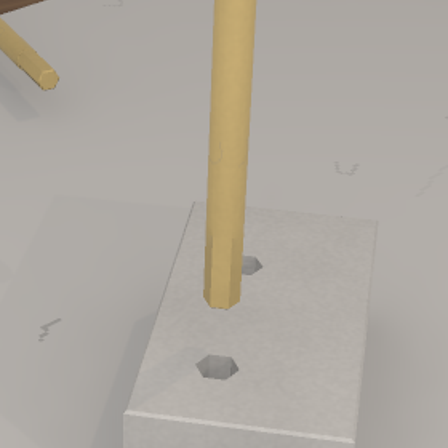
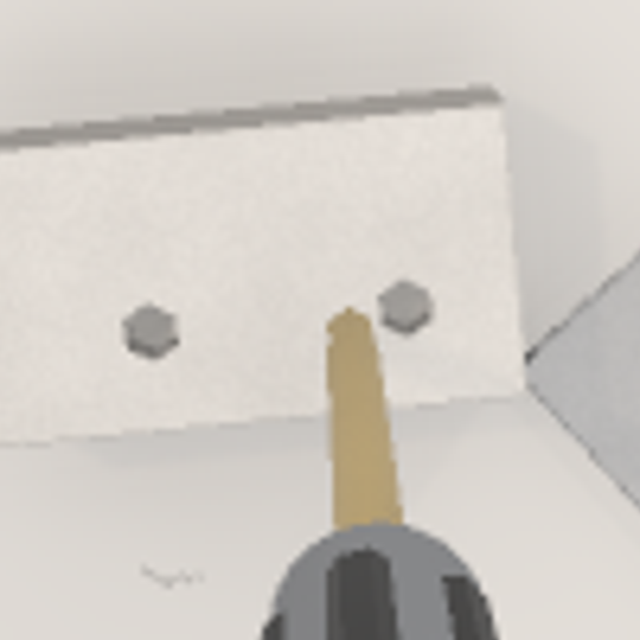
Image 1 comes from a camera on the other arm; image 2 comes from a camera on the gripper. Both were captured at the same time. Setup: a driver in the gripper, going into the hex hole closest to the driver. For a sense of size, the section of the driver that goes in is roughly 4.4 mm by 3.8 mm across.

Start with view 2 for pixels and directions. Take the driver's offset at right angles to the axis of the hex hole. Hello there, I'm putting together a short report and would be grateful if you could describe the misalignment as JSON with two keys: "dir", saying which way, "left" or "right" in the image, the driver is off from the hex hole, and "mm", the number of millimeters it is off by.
{"dir": "left", "mm": 5.1}

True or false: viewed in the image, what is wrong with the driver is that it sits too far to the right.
False

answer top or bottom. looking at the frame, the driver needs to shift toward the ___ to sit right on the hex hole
top

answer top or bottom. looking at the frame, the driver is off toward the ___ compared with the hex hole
bottom

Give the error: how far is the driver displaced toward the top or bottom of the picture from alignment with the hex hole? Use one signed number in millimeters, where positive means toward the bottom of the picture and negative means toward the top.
+0.9 mm
